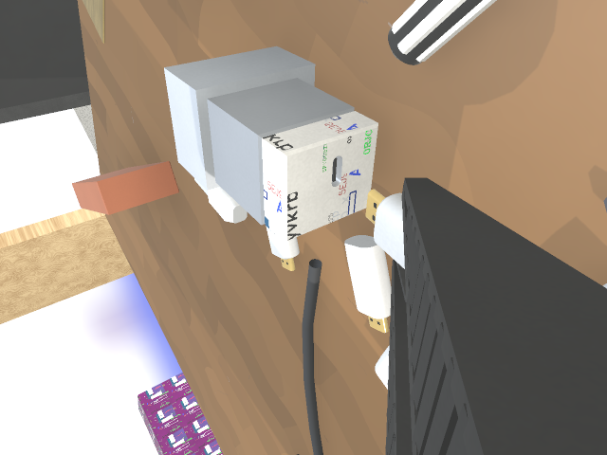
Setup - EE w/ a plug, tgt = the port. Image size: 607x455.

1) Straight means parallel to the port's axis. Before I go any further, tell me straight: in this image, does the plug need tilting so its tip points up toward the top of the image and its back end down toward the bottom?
No
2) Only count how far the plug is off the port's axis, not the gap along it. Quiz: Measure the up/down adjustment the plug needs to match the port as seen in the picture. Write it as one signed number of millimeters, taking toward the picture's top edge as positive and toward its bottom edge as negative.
+1.8 mm
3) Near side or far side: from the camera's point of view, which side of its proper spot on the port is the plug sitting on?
Far side
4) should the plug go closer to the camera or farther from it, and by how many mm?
closer to the camera, 2.3 mm
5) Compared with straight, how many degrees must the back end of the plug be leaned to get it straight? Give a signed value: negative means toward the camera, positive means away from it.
+3°
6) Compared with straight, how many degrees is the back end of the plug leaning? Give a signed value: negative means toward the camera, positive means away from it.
-3°
